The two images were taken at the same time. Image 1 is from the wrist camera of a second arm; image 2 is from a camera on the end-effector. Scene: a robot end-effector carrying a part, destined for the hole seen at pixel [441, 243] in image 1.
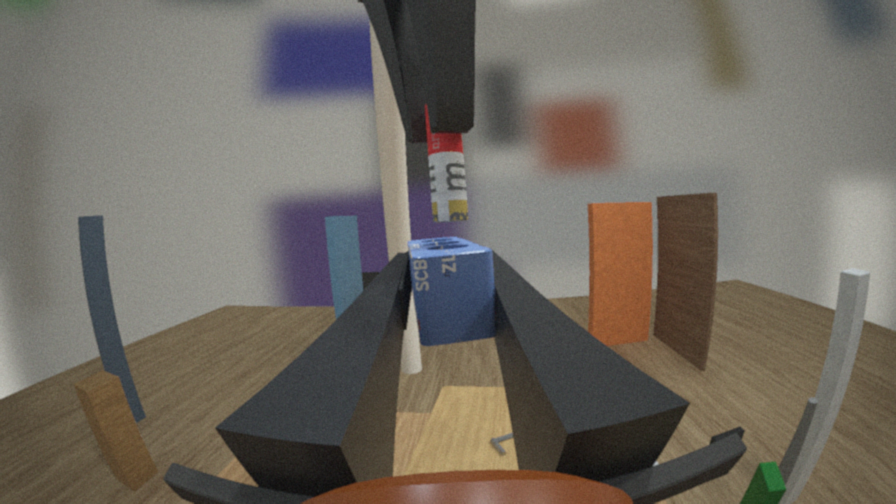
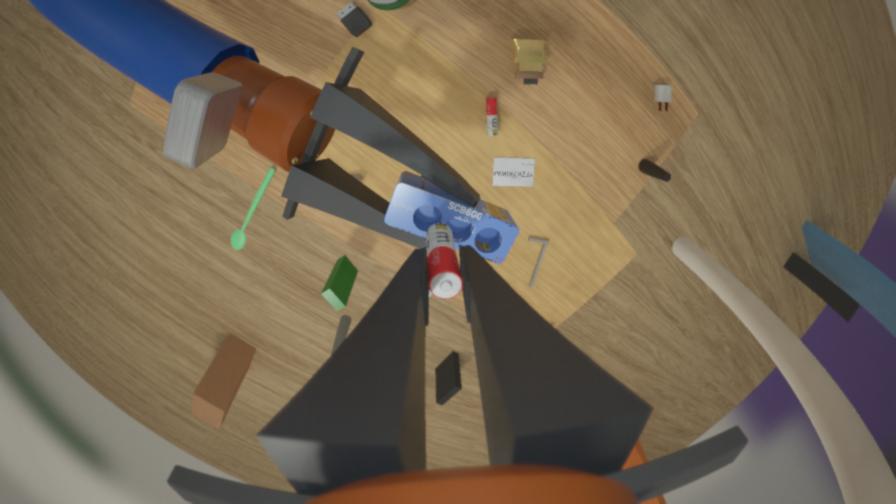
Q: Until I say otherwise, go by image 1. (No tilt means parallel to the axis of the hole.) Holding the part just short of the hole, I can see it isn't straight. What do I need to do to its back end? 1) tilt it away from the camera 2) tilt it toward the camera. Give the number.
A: 2

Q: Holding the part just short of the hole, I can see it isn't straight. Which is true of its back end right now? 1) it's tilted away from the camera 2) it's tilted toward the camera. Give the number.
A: 1

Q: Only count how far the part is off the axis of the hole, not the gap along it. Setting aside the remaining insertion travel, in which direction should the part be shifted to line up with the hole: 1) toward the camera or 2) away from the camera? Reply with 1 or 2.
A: 2

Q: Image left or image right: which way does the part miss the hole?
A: Image right

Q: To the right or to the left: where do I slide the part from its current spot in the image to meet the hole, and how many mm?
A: To the left, 4.6 mm

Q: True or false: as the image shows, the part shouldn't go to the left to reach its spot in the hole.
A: False
